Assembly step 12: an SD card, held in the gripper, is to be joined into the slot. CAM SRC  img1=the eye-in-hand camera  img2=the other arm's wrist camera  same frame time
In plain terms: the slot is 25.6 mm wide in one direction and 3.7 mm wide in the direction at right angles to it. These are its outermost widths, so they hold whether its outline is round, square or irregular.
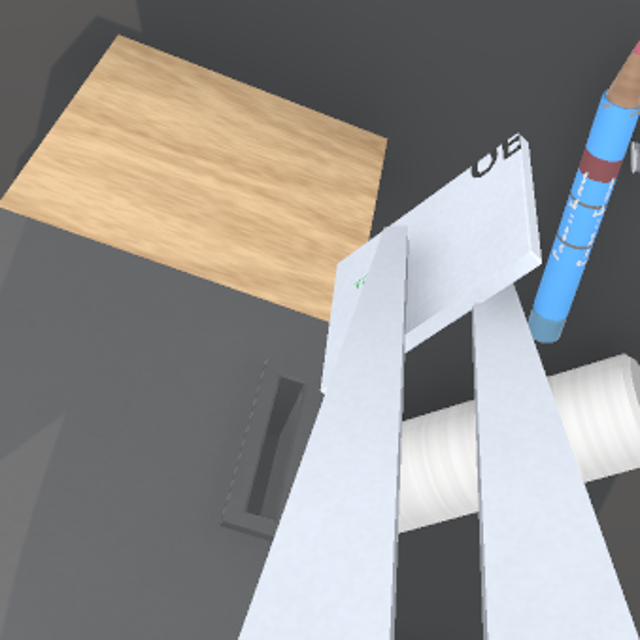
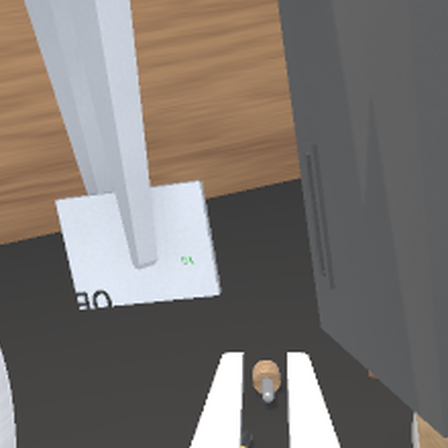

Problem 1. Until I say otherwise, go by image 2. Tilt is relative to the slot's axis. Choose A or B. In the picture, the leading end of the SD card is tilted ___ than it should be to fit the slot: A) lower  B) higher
A
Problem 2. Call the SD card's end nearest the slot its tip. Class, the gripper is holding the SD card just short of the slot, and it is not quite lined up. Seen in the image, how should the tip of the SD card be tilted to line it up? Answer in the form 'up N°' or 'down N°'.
up 5°
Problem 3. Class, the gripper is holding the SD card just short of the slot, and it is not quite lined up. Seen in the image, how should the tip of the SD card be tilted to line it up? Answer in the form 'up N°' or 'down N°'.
up 5°
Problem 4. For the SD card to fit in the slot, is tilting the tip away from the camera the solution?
Yes
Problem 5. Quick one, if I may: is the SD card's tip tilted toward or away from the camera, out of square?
Toward
